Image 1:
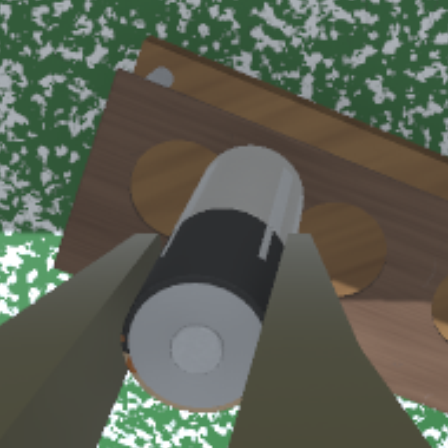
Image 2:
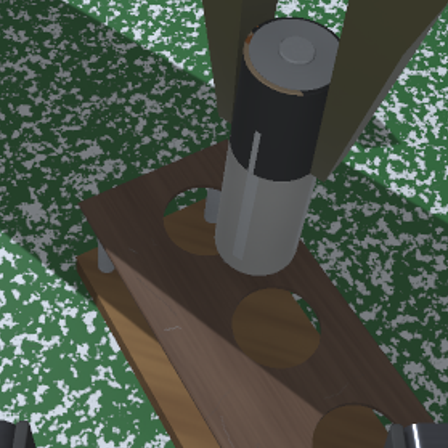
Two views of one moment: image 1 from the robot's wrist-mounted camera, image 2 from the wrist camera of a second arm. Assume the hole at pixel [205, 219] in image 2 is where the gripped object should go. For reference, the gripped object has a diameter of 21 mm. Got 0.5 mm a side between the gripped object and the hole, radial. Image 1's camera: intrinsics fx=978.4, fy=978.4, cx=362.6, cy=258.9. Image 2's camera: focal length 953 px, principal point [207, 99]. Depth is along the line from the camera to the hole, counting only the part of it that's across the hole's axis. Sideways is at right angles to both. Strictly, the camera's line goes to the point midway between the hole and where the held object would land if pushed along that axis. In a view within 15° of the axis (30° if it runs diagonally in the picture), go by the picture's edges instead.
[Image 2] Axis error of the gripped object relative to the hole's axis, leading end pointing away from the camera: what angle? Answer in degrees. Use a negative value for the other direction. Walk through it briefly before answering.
Leading end at [255, 239]
50 mm back along its center line: [282, 116]
If it were straight, that would be at [282, 116]
The difference has a component of 0.0 px nearer to the camera
At about 3.62 px/mm, that's 0.0 / 3.62 = 0.0 mm
Its tail end leans asin(0.0 / 50) = 0° that way
=> 0
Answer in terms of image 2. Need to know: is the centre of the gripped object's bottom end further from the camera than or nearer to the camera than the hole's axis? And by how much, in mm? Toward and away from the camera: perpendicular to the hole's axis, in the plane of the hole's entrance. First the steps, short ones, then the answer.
Image 2: leading end at [255, 239], hole at [205, 219]
Image 1: leading end at [252, 195], hole at [181, 191]
Let g be the gap along the axis, d the offset away from image 2's camera, and s the offset to the right in image 2
s ≈ 13.8 mm
In image 2 it looks -3.4 mm out along the axis: 0.54 g + 0.84 d - 0.04 s = -3.4
In image 1 it looks -6.6 mm out along the axis: 0.34 g - 0.47 d - 0.81 s = -6.6
Solving: g = 4.6 mm, d = -6.4 mm
=> 6.4 mm nearer
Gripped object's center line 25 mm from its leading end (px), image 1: [237, 236]
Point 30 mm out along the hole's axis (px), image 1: [153, 240]
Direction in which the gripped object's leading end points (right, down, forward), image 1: [0.00, -0.36, 0.93]
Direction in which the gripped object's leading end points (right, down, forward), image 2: [-0.08, 0.64, 0.77]
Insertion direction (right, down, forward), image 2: [-0.08, 0.64, 0.77]
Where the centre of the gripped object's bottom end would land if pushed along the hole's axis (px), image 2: [253, 249]
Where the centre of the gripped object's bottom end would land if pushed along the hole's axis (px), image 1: [254, 188]
